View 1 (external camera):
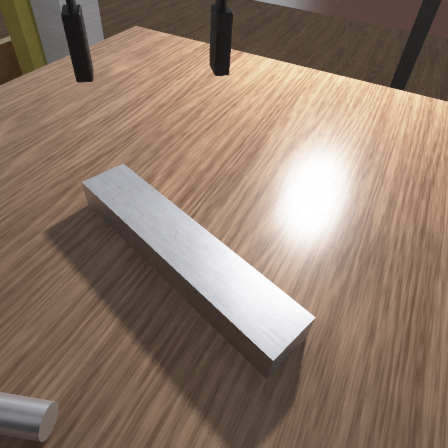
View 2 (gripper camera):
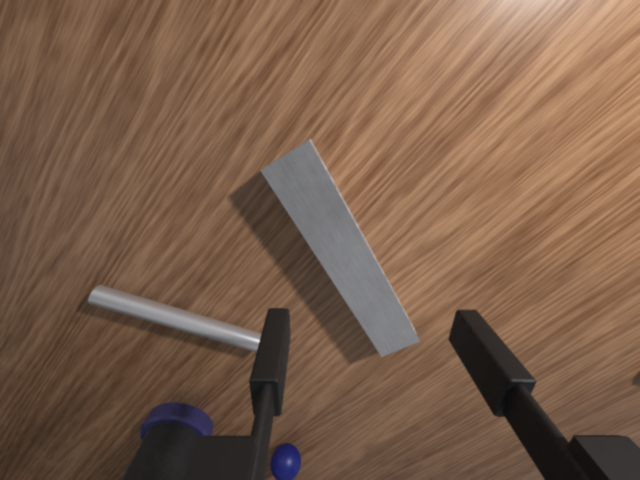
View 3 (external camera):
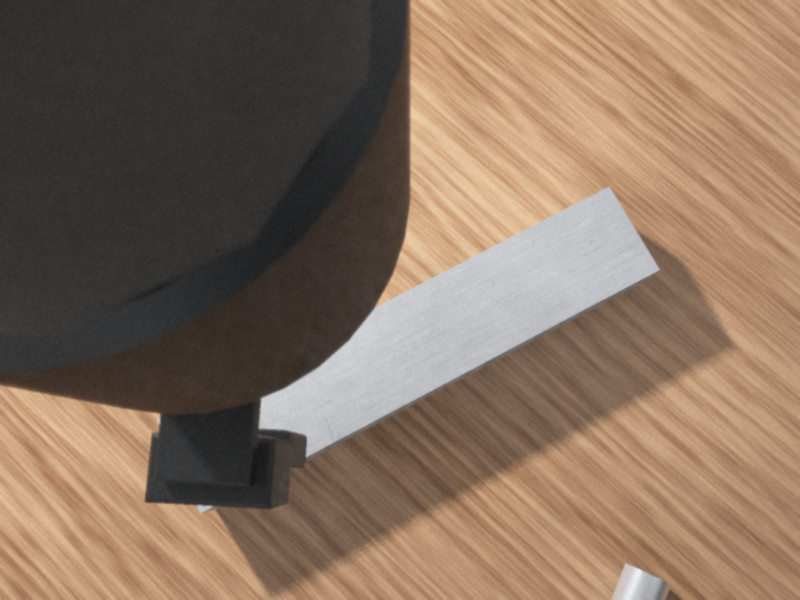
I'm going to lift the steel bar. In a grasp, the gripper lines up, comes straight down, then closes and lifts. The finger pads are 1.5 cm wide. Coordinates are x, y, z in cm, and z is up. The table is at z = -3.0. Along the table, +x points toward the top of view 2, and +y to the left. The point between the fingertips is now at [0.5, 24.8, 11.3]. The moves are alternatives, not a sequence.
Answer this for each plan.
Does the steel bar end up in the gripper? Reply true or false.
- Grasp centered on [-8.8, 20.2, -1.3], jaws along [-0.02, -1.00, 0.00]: false
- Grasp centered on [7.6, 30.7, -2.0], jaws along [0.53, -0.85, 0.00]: false
